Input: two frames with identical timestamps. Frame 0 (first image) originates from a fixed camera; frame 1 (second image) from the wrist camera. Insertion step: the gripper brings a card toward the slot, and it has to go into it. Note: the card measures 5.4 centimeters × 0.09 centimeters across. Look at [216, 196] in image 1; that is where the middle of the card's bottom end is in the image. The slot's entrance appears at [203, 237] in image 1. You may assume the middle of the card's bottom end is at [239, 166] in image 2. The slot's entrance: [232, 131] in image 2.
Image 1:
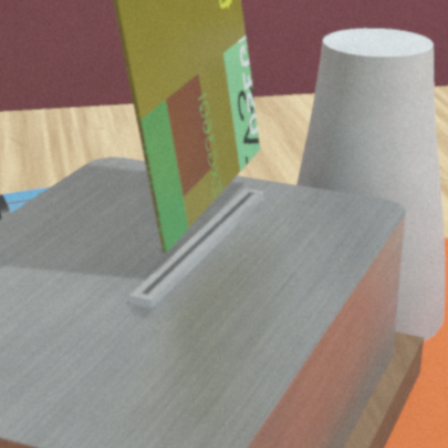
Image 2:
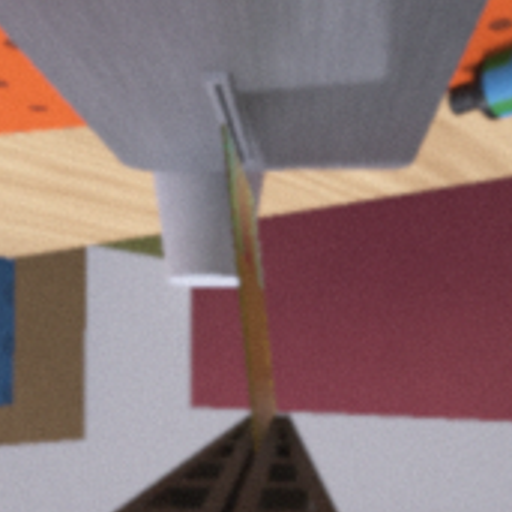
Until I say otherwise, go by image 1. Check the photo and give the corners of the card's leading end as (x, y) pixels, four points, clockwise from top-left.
[255, 152], [258, 152], [169, 250], [165, 250]
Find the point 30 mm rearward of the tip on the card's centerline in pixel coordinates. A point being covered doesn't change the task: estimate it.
[194, 60]
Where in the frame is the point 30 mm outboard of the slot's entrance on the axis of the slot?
[200, 99]
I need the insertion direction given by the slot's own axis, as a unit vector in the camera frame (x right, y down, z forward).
[-0.02, 0.86, 0.51]
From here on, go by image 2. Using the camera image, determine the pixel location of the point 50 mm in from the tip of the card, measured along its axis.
[260, 363]
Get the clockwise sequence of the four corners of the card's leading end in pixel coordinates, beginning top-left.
[222, 125], [226, 125], [253, 196], [250, 197]
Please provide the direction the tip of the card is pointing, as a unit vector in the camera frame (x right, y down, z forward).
[-0.11, -0.99, 0.06]
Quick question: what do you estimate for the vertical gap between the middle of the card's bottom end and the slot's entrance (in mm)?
6 mm
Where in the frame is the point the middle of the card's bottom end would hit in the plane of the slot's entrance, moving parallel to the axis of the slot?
[240, 143]
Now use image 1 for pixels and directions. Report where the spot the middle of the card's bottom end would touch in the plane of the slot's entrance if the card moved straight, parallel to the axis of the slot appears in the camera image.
[216, 221]
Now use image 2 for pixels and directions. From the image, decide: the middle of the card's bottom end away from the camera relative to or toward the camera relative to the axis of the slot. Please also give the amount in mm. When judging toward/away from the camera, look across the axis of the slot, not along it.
Away, 9 mm
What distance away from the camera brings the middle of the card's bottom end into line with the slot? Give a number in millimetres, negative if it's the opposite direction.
-9
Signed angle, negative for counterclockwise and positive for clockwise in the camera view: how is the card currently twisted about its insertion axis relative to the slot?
-2°
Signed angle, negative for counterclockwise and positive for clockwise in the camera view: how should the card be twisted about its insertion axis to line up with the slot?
2°
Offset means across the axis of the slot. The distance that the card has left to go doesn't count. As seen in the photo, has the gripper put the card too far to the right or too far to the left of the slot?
It has put it too far to the right.
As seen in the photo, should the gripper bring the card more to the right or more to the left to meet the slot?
It should bring it more to the left.
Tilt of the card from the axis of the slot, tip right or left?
Left
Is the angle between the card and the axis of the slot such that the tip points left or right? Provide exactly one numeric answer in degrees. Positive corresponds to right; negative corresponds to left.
-6
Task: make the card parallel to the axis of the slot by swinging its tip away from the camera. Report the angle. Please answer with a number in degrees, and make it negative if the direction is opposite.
-4
